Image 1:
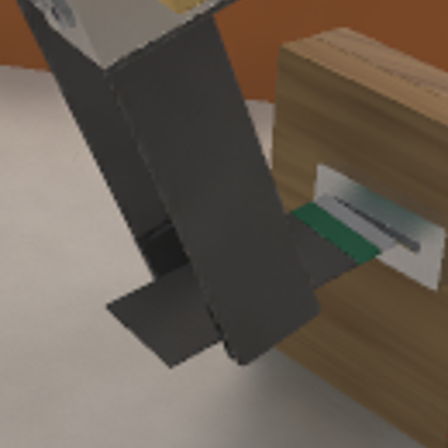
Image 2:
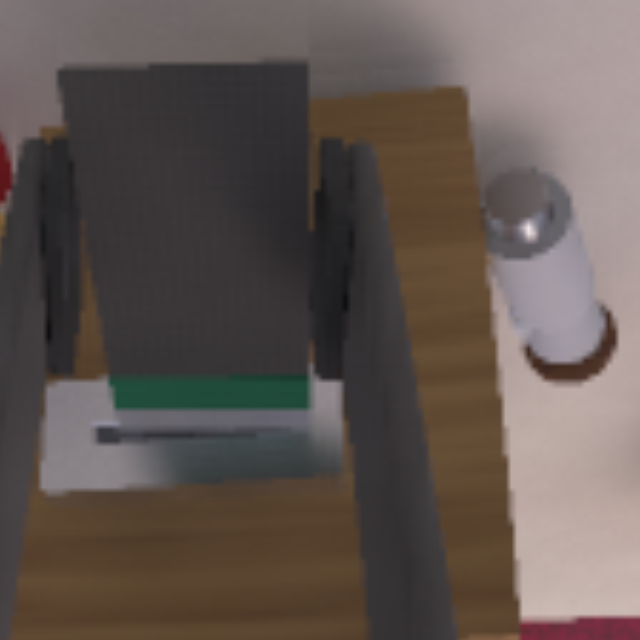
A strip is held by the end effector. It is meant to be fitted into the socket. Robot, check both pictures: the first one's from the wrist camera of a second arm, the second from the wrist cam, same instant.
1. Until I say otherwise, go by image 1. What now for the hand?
Tilt the strip's rear end 4 deg toward the top of the picture and 12 deg to the near side, pivoting on its tip. Move the strip 2.6 mm toward the bottom of the picture and 2.0 mm to the near side. Then slide it straight in.

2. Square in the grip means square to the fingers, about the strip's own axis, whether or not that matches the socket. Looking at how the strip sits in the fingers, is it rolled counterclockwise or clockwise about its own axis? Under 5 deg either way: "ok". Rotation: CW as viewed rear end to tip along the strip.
ok
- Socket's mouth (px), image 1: (376, 225)
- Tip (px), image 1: (360, 218)
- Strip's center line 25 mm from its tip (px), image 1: (264, 269)
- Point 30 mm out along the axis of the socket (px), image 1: (271, 271)
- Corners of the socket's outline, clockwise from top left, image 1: (336, 199), (419, 244), (417, 253), (335, 207)
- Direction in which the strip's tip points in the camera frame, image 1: [0.73, -0.41, 0.54]
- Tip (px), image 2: (214, 425)
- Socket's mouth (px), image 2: (189, 427)
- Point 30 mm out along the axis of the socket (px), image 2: (136, 304)
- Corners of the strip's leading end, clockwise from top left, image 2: (118, 422), (310, 421), (310, 428), (117, 430)
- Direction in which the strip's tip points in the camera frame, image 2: [0.09, 0.67, 0.74]
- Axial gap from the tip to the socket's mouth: 1.4 mm
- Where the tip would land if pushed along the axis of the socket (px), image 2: (216, 431)
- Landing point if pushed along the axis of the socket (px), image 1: (365, 216)
